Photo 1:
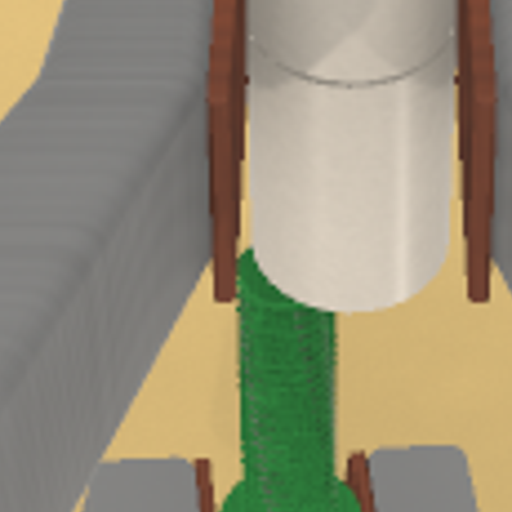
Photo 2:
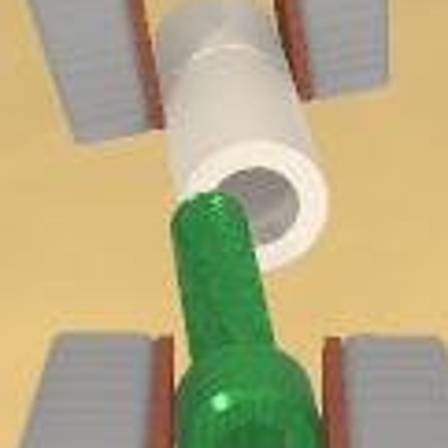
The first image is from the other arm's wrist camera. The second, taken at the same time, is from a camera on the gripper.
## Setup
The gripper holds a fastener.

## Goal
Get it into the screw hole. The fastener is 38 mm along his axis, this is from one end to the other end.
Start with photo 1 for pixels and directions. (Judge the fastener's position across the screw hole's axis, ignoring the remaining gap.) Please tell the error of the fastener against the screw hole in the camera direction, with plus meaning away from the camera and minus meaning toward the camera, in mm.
-0.7 mm
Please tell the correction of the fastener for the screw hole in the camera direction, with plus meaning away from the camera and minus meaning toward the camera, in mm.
+0.7 mm
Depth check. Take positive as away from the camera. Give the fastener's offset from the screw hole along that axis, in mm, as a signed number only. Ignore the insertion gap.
-0.7
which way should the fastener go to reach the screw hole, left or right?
right
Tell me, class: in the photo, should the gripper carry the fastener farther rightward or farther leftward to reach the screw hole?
It should carry it farther rightward.
